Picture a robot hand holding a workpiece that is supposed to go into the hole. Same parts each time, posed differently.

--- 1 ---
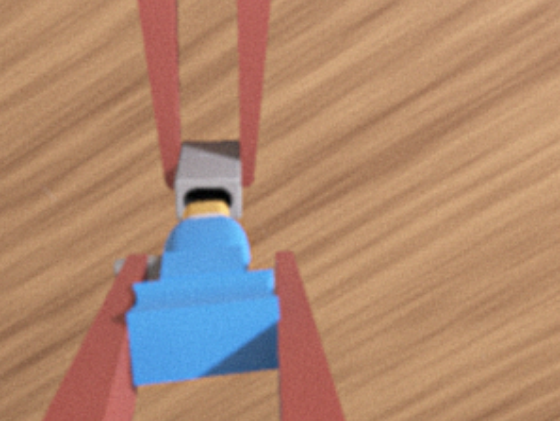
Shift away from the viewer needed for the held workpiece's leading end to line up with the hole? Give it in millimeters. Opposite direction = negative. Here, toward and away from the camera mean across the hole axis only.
0

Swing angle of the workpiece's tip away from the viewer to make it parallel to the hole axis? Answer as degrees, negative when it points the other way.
-8

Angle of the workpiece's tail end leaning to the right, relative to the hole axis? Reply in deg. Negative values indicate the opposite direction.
2

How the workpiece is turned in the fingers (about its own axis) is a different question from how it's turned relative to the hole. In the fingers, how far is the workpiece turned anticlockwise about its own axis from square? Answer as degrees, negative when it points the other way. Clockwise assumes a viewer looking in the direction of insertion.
4

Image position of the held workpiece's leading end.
(205, 213)

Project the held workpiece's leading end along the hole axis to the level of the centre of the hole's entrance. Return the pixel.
(206, 200)

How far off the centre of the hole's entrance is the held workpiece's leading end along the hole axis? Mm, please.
6 mm

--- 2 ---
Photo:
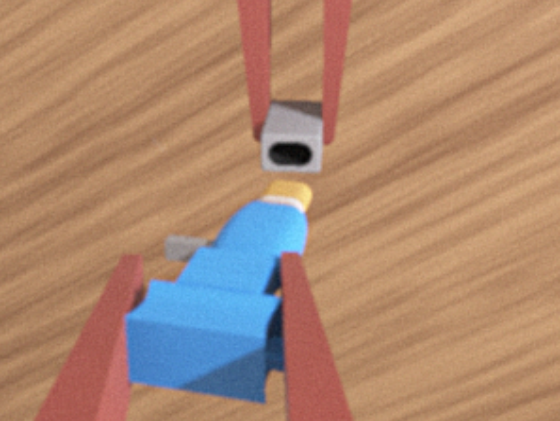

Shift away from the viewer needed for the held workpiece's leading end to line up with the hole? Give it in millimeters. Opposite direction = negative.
4

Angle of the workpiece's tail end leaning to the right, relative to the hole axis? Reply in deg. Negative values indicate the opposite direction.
-9

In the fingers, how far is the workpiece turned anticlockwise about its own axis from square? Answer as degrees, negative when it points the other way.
0

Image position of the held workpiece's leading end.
(289, 192)

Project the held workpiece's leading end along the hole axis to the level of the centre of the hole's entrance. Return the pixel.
(298, 139)

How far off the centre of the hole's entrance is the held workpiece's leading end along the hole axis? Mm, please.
27 mm

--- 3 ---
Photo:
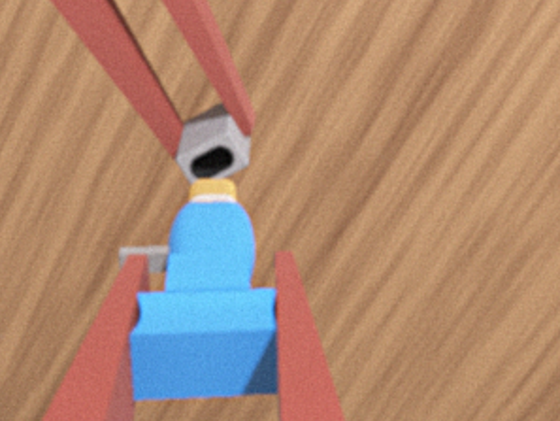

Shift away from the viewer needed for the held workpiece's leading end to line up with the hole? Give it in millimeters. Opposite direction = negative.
2

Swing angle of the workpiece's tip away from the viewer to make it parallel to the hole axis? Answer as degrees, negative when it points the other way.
-1

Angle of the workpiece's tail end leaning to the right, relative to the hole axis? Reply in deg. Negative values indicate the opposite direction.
3

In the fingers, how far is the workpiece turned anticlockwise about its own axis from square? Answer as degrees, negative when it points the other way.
0

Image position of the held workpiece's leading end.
(212, 189)

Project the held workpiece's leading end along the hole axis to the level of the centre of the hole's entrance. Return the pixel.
(217, 156)

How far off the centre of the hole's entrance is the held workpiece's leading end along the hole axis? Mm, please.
17 mm

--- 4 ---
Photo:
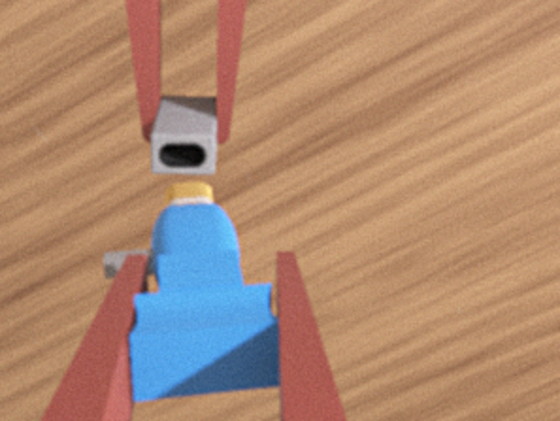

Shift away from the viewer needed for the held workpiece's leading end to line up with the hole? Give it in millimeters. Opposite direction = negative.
-1

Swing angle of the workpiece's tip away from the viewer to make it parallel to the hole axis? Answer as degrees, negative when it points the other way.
-5

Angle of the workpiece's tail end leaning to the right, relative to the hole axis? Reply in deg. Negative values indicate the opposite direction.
6

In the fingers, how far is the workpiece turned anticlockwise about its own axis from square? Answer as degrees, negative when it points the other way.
0

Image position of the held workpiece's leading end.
(188, 193)

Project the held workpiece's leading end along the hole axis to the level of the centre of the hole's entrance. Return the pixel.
(192, 162)

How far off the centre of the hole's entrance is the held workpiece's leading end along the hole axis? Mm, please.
14 mm

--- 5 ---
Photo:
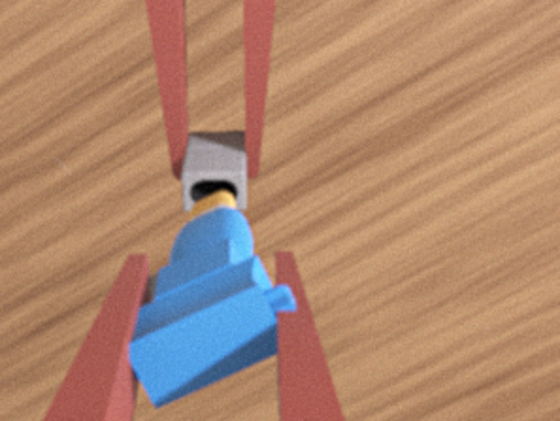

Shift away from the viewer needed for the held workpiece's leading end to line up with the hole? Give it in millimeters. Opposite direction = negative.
3

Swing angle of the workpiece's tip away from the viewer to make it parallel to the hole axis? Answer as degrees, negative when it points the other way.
-8

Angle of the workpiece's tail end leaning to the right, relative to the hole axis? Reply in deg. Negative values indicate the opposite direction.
1

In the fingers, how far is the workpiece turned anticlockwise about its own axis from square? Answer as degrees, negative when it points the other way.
24

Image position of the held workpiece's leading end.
(212, 207)

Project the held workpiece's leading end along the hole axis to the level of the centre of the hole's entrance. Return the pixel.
(215, 181)

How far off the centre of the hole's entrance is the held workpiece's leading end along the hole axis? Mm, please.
12 mm
